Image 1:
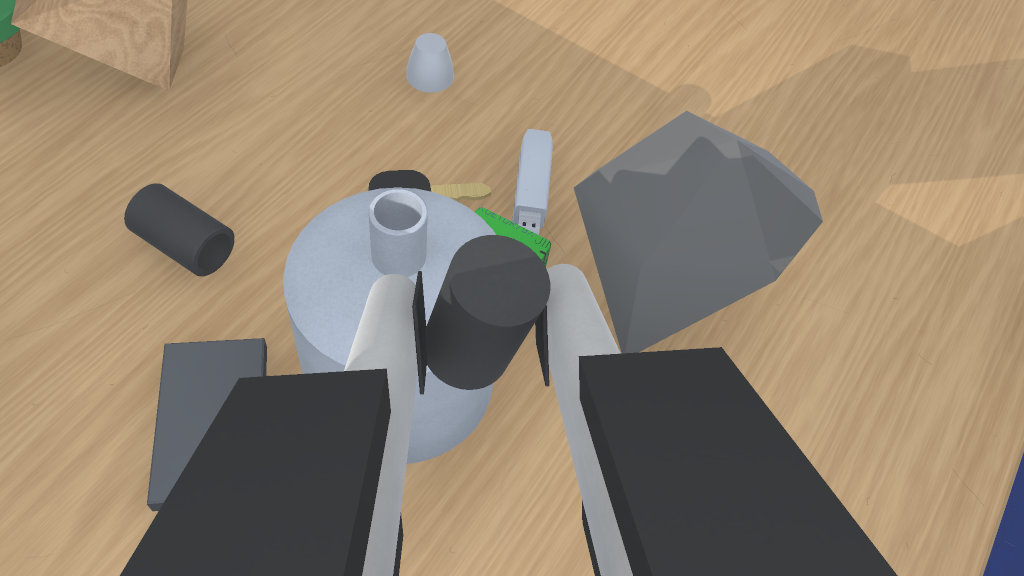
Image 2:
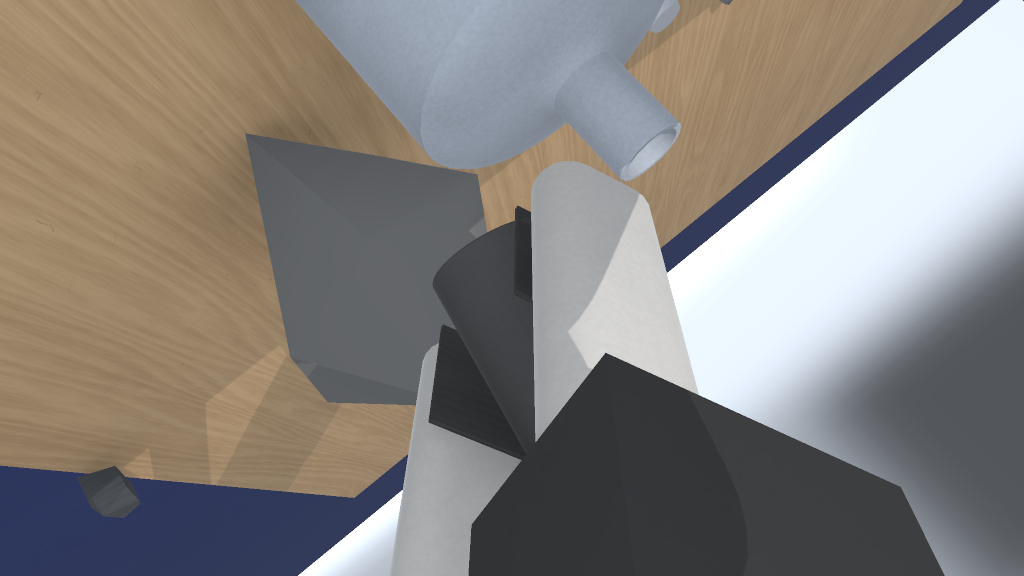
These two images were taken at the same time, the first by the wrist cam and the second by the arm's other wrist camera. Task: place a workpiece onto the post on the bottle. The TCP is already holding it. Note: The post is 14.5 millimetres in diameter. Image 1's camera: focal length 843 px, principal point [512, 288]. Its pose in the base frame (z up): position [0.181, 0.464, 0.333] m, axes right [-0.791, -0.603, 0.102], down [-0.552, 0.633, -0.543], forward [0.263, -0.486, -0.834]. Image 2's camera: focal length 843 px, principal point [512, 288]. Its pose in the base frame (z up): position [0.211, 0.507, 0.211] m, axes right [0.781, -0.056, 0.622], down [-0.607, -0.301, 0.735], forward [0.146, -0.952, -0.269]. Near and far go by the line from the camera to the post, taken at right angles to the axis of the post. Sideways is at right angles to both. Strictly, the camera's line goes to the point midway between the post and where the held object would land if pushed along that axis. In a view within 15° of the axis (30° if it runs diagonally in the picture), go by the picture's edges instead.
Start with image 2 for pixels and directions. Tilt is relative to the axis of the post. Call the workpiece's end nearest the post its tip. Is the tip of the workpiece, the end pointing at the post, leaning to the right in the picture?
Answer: Yes
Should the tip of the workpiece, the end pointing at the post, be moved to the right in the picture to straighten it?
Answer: No
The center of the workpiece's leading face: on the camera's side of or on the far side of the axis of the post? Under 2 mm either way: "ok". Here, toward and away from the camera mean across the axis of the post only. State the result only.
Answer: Camera's side
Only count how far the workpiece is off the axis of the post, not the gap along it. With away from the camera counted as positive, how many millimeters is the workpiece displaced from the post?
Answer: -31 mm
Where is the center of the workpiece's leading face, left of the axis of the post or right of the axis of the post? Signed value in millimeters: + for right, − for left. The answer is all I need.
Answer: -31
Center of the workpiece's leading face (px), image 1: [466, 348]
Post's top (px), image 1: [398, 211]
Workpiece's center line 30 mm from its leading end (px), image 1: [498, 283]
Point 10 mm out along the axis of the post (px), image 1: [397, 184]
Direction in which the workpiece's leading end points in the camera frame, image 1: [-0.25, 0.47, 0.84]
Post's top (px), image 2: [651, 153]
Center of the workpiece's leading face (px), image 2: [489, 254]
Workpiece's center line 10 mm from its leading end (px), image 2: [522, 310]
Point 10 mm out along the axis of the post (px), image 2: [688, 192]
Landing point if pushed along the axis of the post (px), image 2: [475, 237]
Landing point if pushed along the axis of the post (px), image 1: [465, 356]
